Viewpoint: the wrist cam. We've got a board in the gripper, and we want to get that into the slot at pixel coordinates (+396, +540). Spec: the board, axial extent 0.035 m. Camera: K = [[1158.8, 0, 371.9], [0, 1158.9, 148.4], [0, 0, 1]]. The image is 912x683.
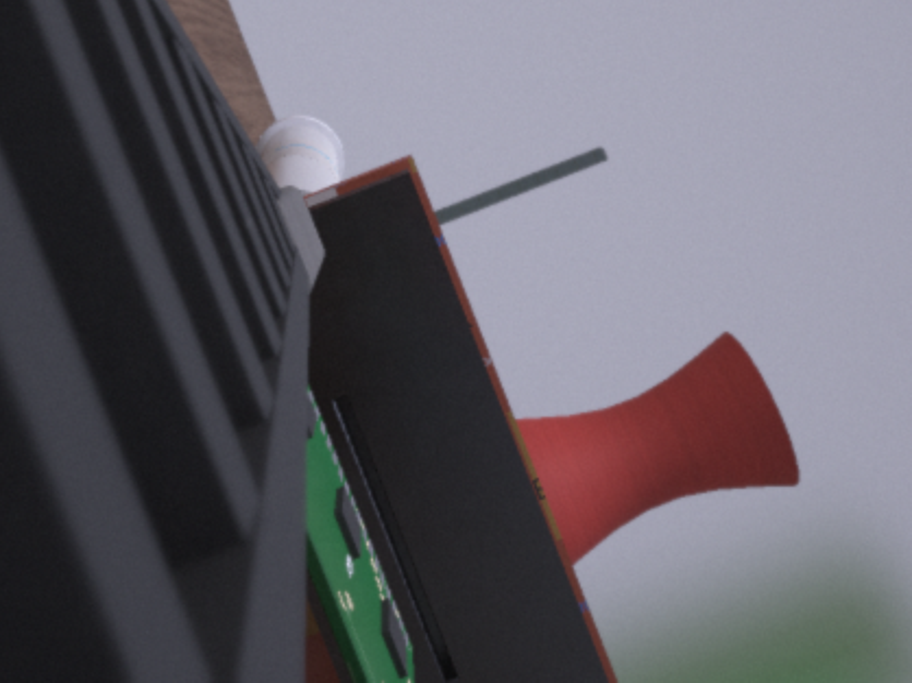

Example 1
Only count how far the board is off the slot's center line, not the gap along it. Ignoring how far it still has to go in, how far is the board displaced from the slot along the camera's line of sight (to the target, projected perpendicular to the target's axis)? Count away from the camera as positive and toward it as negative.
-28 mm
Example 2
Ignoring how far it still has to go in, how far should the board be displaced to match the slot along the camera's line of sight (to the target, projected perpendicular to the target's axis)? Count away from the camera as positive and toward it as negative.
+28 mm
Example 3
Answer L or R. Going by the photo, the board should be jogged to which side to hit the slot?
R
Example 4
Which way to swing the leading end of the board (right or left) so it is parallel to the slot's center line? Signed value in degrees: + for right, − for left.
0
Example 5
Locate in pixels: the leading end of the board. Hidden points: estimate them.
(331, 460)
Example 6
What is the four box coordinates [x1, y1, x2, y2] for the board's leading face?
[252, 273, 410, 646]
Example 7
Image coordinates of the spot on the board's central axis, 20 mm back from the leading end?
(324, 516)
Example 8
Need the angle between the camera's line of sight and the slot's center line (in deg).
20
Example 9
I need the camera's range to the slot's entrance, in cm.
20.4 cm
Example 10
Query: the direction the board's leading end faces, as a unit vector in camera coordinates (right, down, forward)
[0.00, -0.03, 1.00]
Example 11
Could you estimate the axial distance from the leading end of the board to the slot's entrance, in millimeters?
49
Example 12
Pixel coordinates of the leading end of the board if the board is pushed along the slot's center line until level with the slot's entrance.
(342, 372)
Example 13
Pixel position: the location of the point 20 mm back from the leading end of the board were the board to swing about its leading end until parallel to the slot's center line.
(324, 516)
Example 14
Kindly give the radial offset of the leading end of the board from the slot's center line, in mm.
30
